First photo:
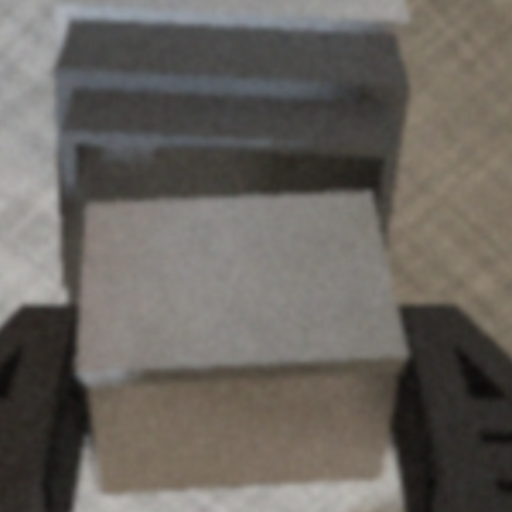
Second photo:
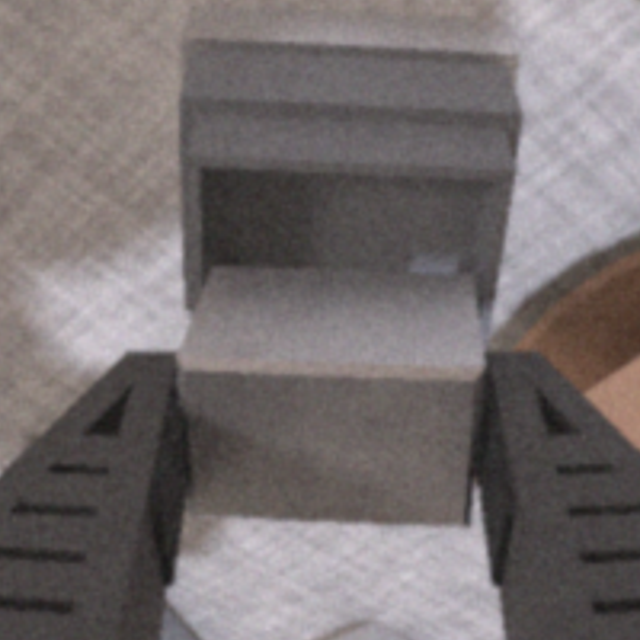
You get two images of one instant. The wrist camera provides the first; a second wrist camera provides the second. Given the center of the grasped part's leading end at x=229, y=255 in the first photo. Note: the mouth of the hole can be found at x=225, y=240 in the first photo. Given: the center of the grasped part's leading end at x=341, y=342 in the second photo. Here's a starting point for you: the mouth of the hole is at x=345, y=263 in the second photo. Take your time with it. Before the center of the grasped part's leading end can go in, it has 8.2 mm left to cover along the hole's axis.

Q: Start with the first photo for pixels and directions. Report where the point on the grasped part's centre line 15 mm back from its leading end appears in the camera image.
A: x=239, y=383
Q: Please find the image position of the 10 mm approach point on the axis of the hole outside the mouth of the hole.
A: x=224, y=301
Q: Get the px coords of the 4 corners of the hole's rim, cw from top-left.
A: x=74, y=143, x=385, y=157, x=361, y=328, x=79, y=316
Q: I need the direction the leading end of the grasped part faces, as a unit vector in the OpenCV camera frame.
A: [-0.06, -0.65, 0.76]
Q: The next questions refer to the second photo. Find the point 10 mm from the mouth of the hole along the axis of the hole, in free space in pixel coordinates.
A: x=346, y=320
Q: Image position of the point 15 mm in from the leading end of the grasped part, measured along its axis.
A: x=332, y=419
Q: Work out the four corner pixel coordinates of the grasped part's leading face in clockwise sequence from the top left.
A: x=222, y=270, x=463, y=278, x=454, y=408, x=228, y=400
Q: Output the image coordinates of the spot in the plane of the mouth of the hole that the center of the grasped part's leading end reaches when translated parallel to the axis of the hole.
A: x=341, y=295
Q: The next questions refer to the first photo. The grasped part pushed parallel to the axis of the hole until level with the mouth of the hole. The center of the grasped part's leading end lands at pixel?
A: x=229, y=207
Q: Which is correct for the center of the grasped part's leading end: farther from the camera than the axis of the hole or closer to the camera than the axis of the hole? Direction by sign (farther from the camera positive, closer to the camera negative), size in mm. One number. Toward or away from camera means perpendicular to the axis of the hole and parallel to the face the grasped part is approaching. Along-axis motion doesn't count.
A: -4.2
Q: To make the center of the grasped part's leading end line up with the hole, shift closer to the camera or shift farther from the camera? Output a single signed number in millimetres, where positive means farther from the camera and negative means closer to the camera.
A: 4.2
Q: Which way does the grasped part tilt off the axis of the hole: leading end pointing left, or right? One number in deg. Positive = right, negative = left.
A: -4
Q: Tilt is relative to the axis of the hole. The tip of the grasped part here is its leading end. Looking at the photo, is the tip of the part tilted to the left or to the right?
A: To the left.
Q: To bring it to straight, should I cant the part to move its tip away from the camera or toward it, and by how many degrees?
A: Tip away from the camera, 10°
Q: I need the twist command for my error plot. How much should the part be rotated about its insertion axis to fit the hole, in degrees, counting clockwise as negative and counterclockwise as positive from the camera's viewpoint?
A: -3°
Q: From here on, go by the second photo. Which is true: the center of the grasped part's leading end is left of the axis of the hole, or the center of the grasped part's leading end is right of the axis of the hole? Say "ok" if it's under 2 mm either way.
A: ok
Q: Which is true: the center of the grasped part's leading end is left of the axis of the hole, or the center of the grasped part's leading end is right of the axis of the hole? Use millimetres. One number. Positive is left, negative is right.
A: 0.5
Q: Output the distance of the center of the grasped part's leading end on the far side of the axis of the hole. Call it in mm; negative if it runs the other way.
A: 4.2
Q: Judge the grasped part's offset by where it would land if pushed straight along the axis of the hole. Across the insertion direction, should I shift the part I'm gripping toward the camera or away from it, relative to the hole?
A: I should shift it toward the camera.
